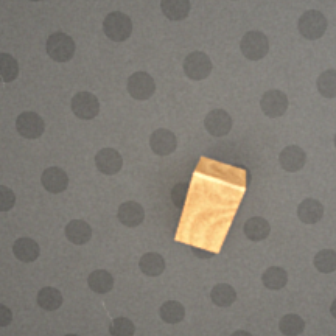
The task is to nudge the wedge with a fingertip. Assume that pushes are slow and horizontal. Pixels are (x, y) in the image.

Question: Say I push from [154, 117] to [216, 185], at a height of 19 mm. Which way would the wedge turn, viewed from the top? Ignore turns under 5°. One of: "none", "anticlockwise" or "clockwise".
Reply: clockwise
